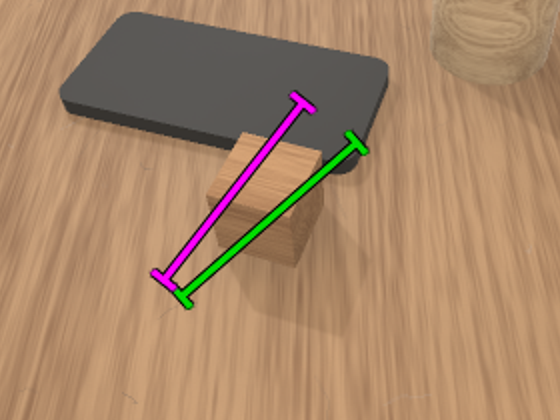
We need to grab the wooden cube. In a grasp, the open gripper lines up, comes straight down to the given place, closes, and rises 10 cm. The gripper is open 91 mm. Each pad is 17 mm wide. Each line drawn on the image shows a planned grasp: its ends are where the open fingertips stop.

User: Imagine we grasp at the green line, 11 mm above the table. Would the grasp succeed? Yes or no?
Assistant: Yes
